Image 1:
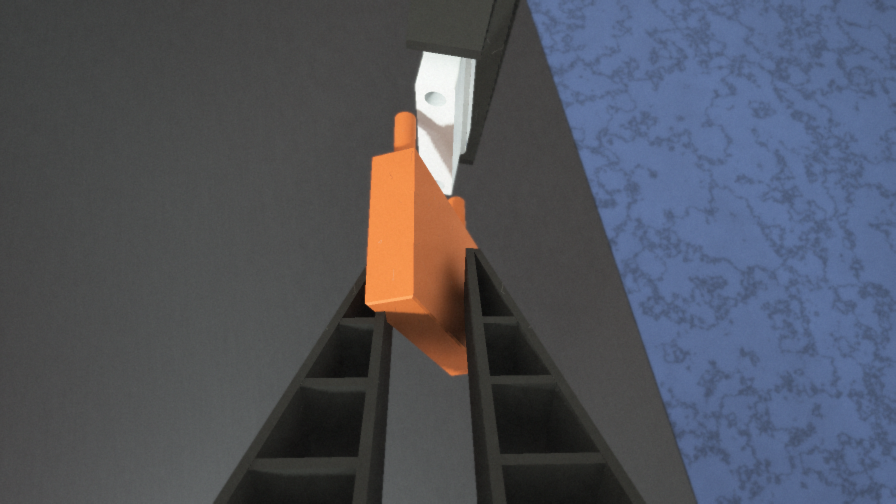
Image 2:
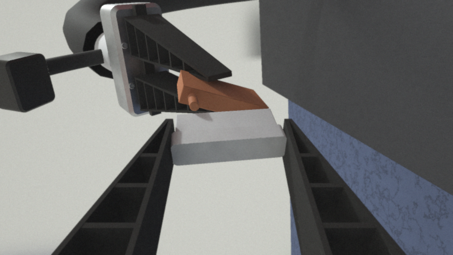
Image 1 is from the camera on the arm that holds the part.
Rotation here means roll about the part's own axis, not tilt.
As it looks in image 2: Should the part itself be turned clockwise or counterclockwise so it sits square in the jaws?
Counterclockwise
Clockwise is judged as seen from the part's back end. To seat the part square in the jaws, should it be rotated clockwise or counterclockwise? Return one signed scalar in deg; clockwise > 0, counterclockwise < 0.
21
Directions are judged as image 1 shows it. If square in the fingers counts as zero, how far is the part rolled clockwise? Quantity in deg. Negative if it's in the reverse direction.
-21
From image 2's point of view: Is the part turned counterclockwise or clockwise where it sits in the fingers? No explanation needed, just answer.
Clockwise
